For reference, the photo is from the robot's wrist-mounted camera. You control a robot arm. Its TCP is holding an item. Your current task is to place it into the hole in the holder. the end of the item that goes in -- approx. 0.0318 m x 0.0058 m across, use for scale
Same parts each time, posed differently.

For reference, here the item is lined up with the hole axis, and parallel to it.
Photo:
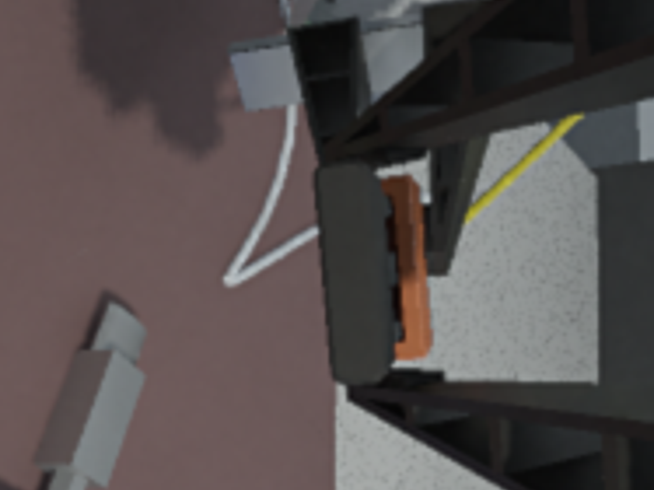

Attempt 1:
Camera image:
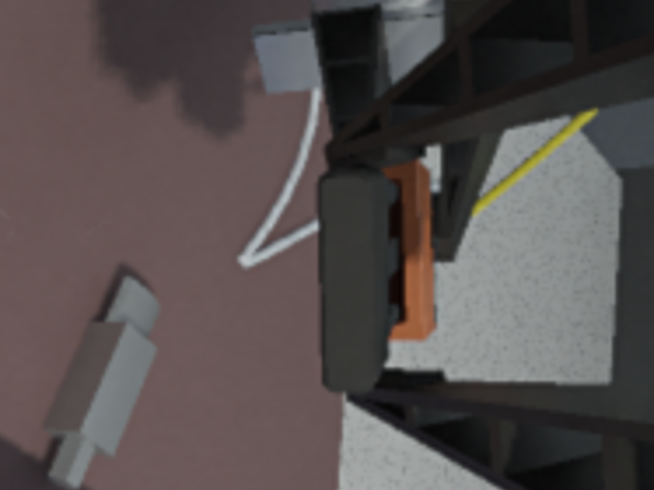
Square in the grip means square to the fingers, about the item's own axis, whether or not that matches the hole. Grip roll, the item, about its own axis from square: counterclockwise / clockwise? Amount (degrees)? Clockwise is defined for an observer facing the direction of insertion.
clockwise, 5°
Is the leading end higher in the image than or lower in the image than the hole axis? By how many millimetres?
0 mm
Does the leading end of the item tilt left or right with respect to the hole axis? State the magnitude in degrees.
left, 1°
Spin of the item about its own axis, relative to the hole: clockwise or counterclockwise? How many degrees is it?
clockwise, 2°

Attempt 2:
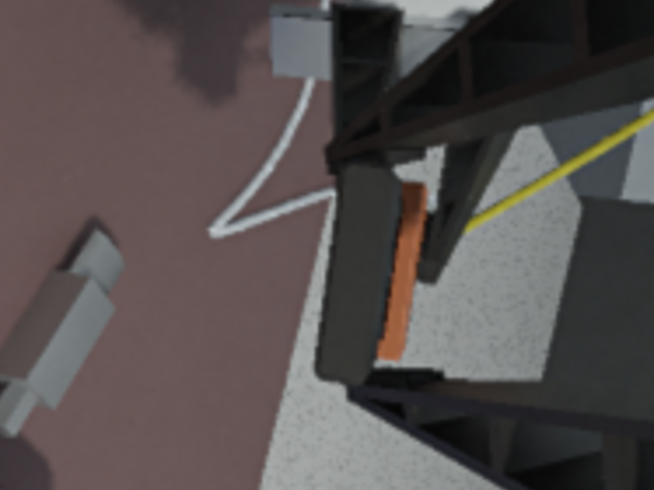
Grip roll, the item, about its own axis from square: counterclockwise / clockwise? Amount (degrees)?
clockwise, 13°
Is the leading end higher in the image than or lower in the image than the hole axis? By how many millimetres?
0 mm
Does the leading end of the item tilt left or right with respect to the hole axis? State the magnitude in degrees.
0°
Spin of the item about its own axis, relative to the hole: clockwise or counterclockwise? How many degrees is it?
0°
